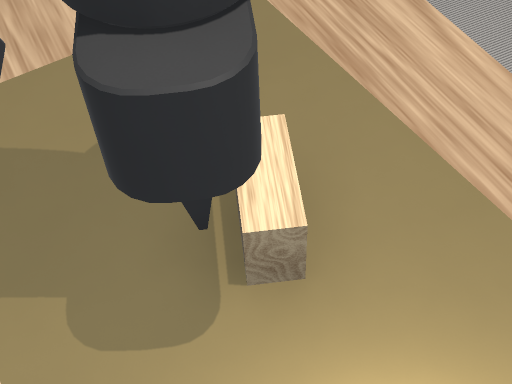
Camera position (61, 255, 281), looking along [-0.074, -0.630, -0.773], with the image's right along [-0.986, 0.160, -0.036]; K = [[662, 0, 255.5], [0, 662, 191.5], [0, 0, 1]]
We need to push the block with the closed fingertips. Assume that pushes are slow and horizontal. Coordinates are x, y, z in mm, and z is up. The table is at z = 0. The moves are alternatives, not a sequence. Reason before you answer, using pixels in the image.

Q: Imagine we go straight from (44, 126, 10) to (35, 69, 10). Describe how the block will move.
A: Center of mass: (266, 198)
Path: (270, 352) to (267, 246)
The line of the push goes through the center of mass.
That leaves almost no lever to turn it.
Answer: It slides along with almost no turn.

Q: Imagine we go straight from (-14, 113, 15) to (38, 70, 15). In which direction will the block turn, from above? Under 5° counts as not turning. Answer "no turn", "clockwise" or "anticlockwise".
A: Center of mass: (266, 198)
Path: (390, 299) to (262, 241)
Looking along the push, its line passes 19 mm left of the center of mass.
Pushing on the left turns it clockwise.
Answer: clockwise
